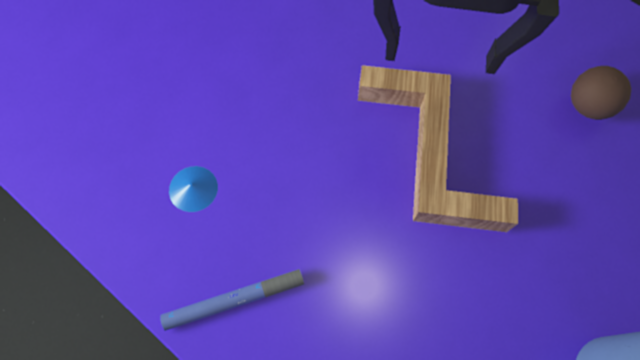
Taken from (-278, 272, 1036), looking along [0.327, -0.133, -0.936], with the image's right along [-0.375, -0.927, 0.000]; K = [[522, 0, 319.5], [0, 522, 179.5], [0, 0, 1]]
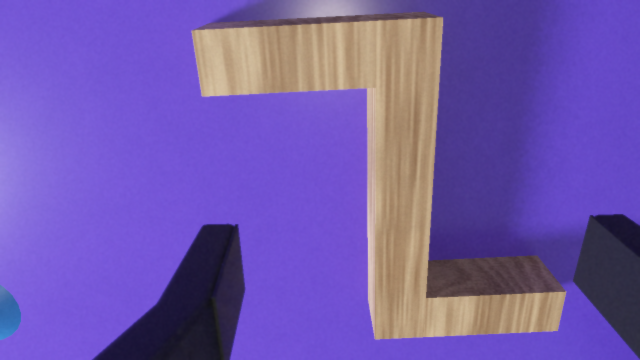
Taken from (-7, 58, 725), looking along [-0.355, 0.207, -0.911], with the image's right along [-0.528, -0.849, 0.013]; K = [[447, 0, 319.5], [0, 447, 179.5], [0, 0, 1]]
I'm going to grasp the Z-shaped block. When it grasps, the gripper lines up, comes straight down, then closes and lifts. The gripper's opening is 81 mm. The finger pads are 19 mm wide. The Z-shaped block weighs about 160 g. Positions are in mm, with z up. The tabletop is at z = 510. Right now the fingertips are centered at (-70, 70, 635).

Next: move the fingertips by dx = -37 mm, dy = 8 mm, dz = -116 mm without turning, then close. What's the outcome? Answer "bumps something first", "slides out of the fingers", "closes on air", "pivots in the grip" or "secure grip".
secure grip

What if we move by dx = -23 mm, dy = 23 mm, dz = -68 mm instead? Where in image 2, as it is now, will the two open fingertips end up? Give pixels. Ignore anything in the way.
(254, 228) and (453, 223)

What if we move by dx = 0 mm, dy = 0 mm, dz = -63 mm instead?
(267, 159) and (487, 154)

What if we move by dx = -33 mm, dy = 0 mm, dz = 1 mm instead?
(316, 349) and (622, 341)

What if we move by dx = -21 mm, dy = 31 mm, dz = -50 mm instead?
(226, 258) and (443, 253)
